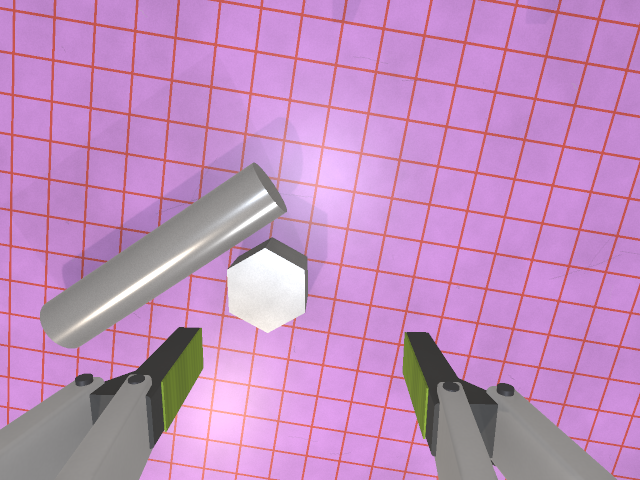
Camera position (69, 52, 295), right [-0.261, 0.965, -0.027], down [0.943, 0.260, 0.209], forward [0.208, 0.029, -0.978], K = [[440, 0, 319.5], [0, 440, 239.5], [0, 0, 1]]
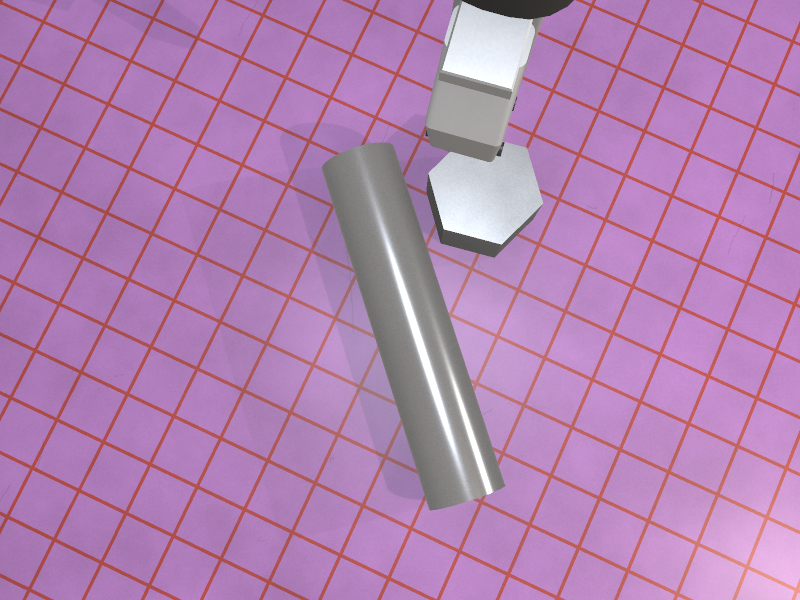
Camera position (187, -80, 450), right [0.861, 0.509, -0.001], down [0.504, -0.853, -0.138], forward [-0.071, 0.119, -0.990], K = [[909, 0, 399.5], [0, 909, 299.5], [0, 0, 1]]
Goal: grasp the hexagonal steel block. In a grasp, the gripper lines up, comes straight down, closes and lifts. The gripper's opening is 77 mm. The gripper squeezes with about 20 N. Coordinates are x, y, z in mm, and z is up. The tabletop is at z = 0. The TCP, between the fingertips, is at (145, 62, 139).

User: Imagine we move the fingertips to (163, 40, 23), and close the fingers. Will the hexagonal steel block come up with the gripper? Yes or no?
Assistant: Yes

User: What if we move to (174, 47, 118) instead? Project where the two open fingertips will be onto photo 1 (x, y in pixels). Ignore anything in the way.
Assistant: (170, 375) and (343, 379)

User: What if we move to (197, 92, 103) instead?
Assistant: (261, 423) and (418, 427)
